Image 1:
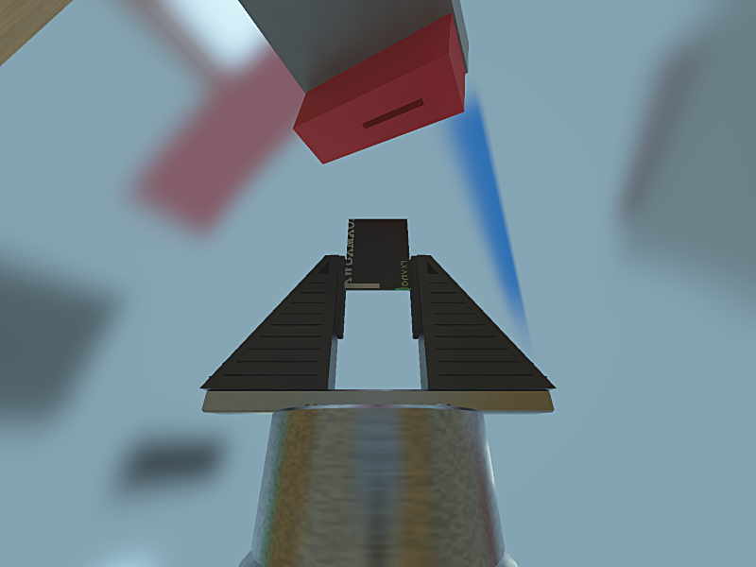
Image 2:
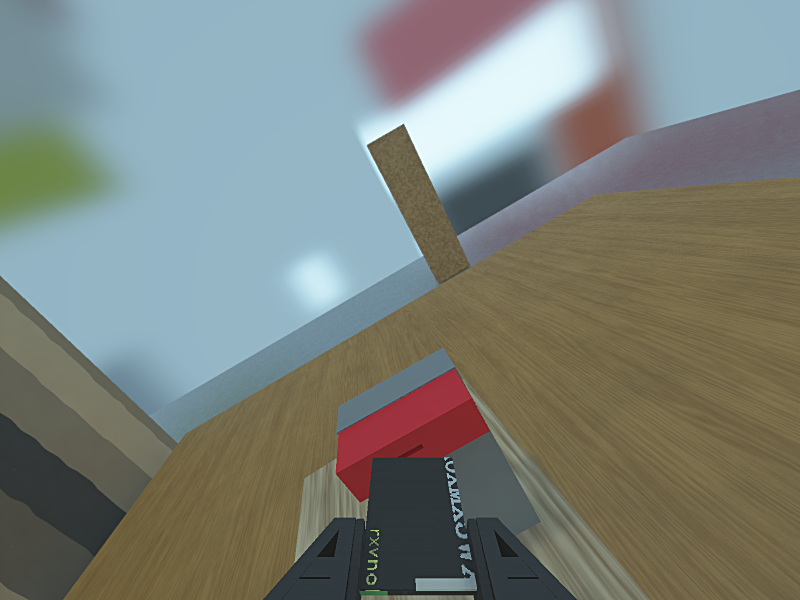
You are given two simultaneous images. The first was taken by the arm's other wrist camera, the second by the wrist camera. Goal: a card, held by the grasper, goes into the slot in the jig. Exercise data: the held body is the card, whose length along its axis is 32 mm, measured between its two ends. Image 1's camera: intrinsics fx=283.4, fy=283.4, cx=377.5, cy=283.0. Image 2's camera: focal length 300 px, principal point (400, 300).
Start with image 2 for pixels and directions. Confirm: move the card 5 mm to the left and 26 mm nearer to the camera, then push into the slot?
No. That move goes the wrong way. Swing the card's rear end 8° to the right and 3° nearer to the camera, pivoting on its leading end. Roll it 28° anticlockwise, as seen from its rear end. Move the card 5 mm to the left and 26 mm further from the camera. Then slide it straight in.
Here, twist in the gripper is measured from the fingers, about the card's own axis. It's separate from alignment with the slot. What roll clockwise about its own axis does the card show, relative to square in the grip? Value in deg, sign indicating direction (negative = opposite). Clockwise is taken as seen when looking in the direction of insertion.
0
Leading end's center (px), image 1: (377, 220)
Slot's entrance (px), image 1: (391, 114)
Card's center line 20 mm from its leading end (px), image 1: (377, 261)
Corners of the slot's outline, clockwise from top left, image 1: (361, 123), (422, 98), (424, 104), (364, 129)
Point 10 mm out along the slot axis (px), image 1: (388, 133)
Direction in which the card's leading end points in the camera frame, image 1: [0.00, -0.88, 0.47]
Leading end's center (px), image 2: (412, 459)
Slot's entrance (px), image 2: (397, 460)
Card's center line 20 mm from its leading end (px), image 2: (415, 530)
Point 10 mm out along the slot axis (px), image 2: (400, 480)
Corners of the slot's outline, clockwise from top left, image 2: (370, 472), (421, 443), (423, 447), (373, 476)
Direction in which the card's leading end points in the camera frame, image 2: [0.00, -0.36, 0.93]
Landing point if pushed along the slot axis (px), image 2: (400, 404)
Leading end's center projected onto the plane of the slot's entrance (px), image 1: (386, 171)
